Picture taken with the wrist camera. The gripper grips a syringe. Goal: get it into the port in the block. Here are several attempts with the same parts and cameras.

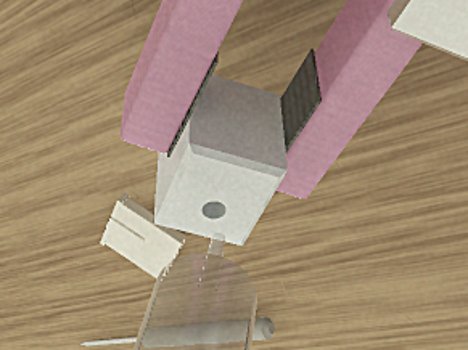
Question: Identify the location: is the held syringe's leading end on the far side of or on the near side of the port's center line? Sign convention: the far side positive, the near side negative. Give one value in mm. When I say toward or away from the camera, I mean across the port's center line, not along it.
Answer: -2
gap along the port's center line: 11 mm

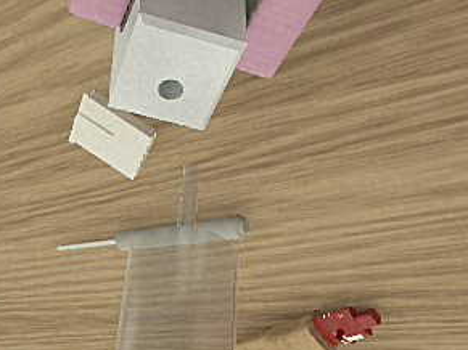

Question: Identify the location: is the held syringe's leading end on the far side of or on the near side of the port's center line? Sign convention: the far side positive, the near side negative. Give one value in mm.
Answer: 0
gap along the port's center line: 23 mm

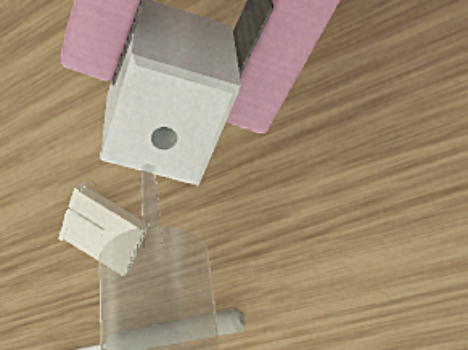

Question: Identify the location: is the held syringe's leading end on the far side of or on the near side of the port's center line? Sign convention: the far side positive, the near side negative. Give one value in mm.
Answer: 0
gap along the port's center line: 12 mm

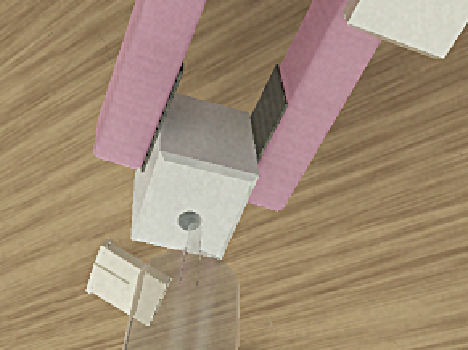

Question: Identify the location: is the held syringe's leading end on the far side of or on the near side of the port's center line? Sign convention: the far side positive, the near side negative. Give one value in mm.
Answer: -5
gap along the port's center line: 9 mm

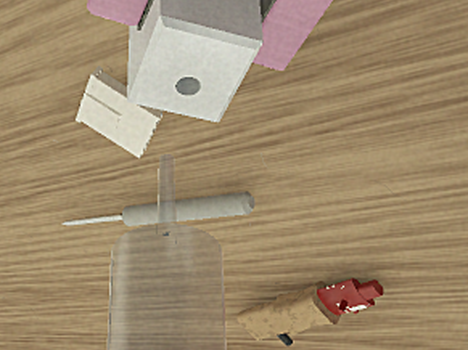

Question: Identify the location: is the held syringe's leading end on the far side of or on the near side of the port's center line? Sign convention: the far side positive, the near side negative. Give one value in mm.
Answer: -8
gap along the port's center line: 28 mm

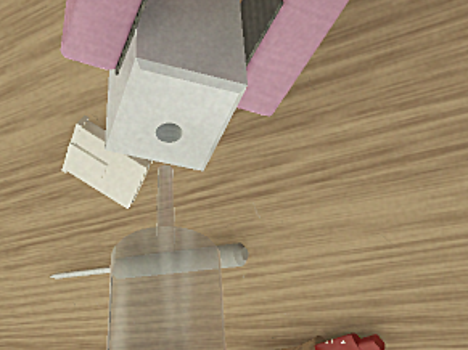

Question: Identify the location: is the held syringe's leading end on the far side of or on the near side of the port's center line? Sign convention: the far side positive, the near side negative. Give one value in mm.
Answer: 0
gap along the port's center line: 11 mm

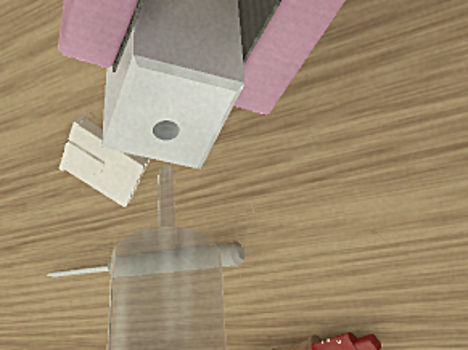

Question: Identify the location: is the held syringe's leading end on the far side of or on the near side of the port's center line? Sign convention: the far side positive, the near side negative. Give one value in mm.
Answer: 0
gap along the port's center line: 11 mm

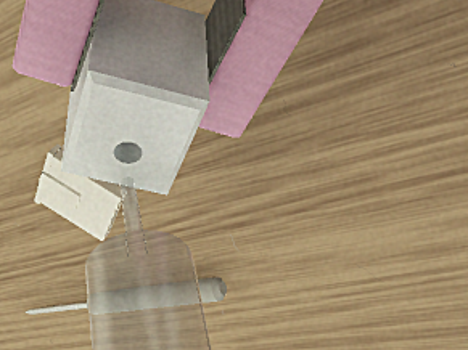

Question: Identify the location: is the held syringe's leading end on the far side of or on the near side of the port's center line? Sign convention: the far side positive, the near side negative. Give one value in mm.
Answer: 8
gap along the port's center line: 0 mm
